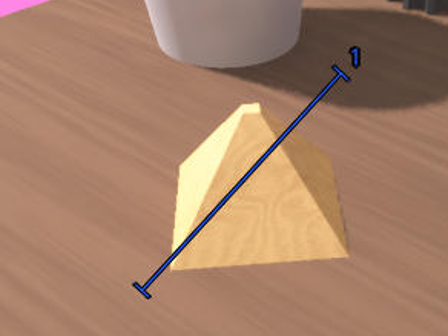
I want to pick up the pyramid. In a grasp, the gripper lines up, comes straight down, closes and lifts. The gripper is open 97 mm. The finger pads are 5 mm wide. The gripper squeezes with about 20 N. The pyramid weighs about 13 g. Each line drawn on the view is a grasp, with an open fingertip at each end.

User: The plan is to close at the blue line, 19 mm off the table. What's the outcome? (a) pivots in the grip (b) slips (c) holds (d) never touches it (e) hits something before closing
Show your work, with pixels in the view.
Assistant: Open fingertips: (141, 290) and (340, 73)
Way in: clear.
The fingers overlap it by 11 mm from their tips.
They meet a corner or a slope.
That's too steep for friction to hold.
Answer: b
